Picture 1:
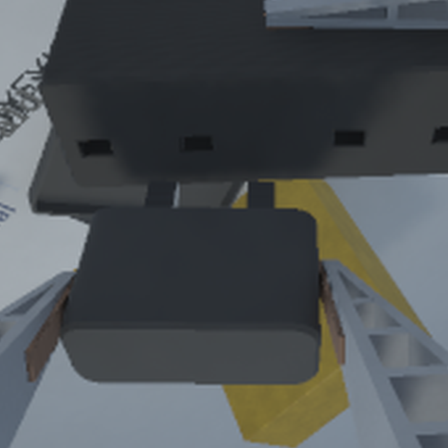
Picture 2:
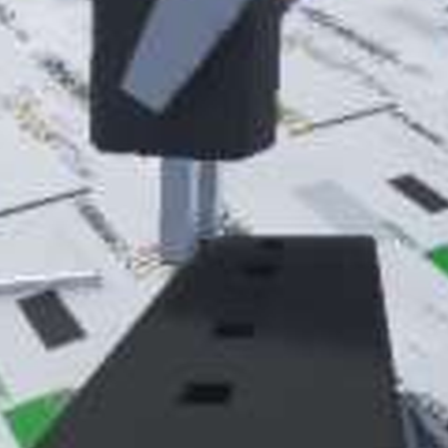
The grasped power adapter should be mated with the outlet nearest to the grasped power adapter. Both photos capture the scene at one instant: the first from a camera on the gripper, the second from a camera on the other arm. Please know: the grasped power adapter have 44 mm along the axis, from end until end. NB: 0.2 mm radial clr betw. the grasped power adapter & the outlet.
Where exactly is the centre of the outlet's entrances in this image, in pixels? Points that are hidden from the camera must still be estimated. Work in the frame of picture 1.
[146, 146]
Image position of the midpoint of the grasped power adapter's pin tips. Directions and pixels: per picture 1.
[213, 186]
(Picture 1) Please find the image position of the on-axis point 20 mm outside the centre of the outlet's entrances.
[136, 218]
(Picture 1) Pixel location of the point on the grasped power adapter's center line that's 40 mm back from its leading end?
[194, 341]
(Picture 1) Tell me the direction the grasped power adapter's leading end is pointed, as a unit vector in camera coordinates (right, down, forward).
[0.00, -0.71, 0.71]
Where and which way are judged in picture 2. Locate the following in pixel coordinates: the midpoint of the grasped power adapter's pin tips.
[192, 250]
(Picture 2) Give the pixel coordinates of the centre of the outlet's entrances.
[266, 254]
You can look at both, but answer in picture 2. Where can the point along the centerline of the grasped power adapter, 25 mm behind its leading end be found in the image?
[197, 81]
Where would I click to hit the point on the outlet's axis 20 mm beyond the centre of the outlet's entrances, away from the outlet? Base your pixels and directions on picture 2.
[264, 133]
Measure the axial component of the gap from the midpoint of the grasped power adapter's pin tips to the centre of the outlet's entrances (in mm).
3.5 mm
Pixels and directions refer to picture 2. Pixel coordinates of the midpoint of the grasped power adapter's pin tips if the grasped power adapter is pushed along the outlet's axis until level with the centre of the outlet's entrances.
[193, 272]
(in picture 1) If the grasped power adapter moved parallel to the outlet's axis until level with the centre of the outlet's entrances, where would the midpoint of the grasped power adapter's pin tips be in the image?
[214, 175]
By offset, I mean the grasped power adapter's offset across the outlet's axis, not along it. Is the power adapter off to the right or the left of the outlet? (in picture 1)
It's off to the right.
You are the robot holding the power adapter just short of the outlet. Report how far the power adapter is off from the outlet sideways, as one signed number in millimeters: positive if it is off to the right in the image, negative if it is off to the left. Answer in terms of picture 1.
+15.4 mm
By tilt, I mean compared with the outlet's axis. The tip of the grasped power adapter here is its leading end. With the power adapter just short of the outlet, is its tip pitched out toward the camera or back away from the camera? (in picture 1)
Back away from the camera
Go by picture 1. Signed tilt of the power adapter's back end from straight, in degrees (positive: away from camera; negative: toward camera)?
-3°
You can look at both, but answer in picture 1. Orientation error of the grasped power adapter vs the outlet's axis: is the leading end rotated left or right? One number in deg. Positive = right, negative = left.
3
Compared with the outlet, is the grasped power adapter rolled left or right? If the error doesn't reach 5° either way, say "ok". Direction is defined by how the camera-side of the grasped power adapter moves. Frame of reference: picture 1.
ok
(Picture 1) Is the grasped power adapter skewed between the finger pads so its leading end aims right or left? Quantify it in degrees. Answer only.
right, 4°
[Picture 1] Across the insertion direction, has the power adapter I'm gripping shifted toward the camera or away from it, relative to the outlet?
It has shifted away from the camera.
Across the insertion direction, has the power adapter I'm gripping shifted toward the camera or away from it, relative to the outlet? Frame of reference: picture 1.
It has shifted away from the camera.
